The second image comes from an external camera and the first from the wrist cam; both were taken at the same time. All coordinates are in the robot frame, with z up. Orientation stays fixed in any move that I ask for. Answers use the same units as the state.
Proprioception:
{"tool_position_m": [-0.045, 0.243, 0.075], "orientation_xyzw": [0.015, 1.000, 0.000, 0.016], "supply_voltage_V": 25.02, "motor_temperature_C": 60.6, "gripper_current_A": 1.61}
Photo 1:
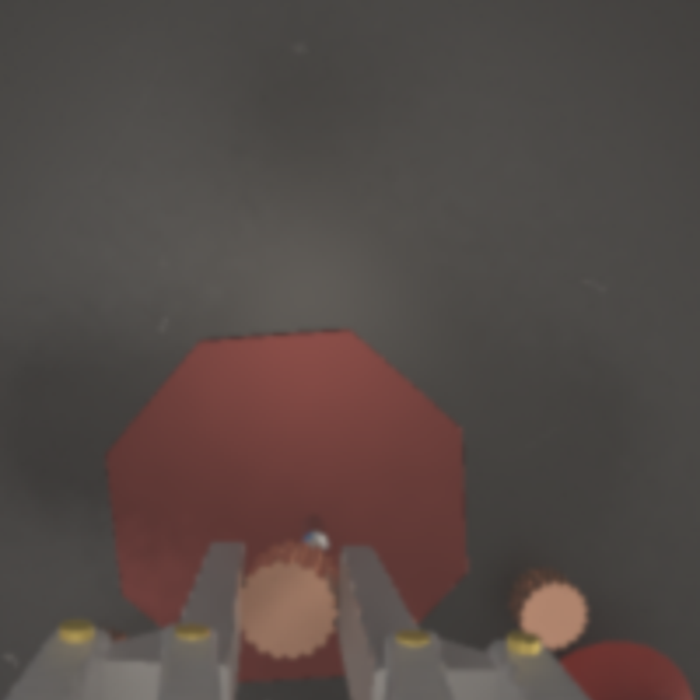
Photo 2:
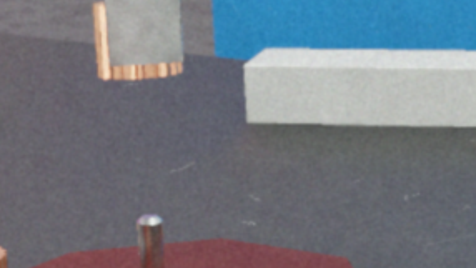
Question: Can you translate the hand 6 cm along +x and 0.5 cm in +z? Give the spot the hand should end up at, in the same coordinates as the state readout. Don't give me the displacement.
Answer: [0.015, 0.243, 0.080]
